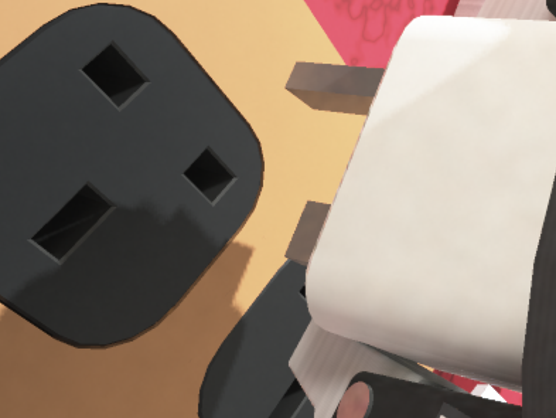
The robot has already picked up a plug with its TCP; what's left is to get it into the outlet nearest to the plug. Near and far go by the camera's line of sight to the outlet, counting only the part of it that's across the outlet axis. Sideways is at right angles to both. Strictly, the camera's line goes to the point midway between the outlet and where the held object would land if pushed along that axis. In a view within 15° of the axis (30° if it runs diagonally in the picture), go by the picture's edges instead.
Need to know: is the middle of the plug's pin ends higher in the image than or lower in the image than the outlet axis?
Higher
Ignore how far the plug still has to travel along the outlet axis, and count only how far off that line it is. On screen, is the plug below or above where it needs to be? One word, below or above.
above
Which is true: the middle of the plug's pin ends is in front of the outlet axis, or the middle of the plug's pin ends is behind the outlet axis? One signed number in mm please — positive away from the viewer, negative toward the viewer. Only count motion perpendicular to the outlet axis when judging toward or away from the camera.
14.1
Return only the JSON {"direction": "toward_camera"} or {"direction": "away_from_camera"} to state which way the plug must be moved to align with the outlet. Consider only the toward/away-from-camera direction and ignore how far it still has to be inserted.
{"direction": "toward_camera"}
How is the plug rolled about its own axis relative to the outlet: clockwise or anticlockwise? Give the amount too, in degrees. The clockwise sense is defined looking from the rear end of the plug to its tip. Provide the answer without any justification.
16.1° anticlockwise
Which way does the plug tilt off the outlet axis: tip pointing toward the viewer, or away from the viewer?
Toward
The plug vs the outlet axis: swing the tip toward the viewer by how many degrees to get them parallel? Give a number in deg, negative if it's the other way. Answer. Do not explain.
-5.3
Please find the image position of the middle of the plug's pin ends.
(322, 181)
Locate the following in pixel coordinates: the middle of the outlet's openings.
(117, 179)
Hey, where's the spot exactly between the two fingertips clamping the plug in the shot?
(431, 186)
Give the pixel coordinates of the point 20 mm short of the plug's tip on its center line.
(442, 201)
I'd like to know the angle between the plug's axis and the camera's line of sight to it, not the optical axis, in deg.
49.4
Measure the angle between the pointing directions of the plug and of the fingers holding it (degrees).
22.1
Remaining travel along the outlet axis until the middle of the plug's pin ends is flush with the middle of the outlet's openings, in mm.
23.4 mm
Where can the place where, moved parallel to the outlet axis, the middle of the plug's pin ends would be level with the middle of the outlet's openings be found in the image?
(220, 153)
